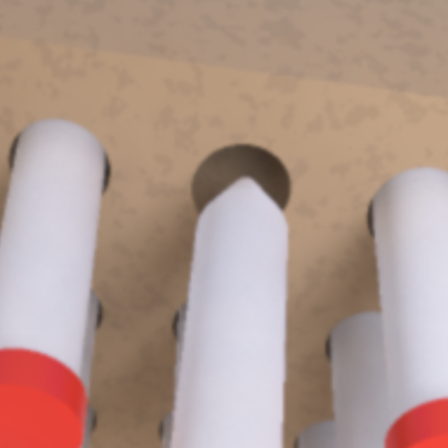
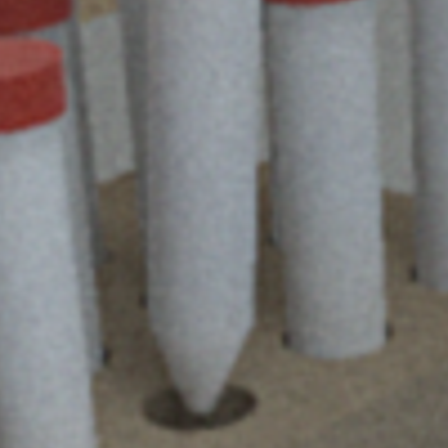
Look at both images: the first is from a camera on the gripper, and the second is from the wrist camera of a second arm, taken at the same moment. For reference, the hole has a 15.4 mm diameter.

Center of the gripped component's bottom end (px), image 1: (245, 188)
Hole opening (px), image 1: (241, 190)
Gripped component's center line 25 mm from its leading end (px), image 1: (237, 289)
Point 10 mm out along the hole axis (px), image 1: (240, 233)
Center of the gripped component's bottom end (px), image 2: (200, 407)
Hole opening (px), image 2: (199, 406)
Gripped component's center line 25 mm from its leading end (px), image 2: (201, 220)
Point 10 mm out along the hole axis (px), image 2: (193, 334)
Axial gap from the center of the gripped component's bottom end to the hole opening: 0.3 mm
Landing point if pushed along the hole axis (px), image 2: (200, 409)
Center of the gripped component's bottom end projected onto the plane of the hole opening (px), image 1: (245, 186)

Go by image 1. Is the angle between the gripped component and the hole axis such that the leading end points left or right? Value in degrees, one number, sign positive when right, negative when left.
+2

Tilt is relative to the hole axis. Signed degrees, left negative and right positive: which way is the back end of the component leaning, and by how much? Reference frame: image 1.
-2°

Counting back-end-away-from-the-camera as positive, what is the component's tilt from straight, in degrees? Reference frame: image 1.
-5 degrees

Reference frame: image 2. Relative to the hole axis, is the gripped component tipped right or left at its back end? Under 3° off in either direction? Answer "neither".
Right

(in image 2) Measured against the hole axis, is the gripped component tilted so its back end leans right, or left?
Right
